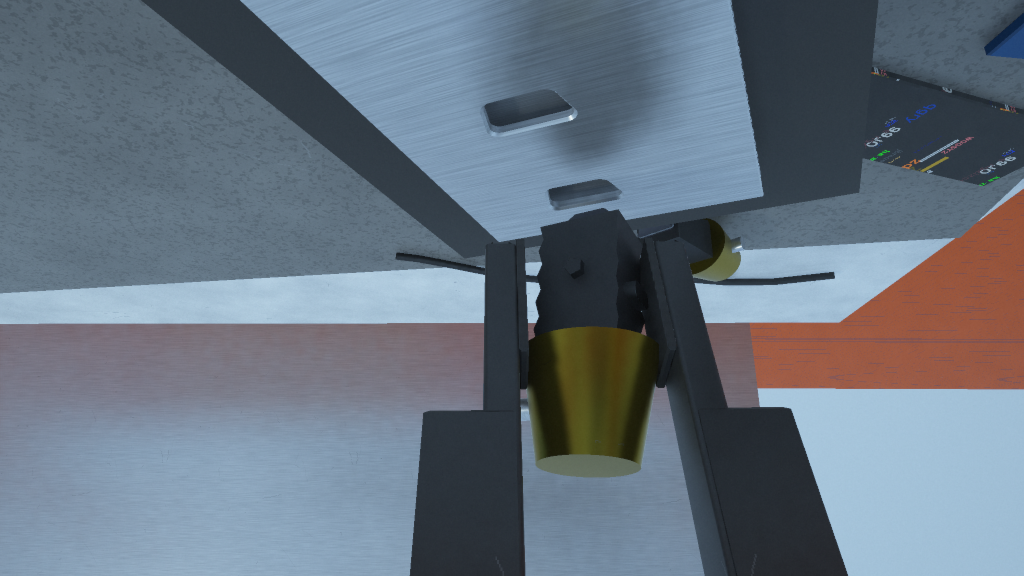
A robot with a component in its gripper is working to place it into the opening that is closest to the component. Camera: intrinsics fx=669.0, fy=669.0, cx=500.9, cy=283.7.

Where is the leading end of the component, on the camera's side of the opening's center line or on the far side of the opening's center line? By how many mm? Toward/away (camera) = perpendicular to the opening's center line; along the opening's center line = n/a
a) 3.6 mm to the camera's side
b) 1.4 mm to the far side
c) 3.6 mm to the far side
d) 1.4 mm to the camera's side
a
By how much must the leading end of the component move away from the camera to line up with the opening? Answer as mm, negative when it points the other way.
3.6
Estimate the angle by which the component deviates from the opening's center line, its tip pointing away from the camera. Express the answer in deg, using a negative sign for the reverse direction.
8
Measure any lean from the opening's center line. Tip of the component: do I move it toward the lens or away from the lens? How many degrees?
Toward the lens, 8°
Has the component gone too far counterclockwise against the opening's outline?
Yes
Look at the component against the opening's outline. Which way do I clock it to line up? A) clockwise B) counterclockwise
A
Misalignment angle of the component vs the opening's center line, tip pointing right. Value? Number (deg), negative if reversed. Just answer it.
3
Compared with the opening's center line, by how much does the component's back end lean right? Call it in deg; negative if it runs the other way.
-3
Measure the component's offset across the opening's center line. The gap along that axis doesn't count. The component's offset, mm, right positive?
2.7 mm
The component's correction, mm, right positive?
-2.7 mm
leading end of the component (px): (592, 216)
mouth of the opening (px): (581, 194)
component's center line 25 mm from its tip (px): (590, 306)
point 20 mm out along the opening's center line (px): (583, 266)
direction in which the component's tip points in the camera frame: [0.08, -0.88, 0.47]
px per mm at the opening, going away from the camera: 1.9
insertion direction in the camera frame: [0.02, -0.93, 0.36]
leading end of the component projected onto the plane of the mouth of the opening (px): (591, 187)
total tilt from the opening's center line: 8°
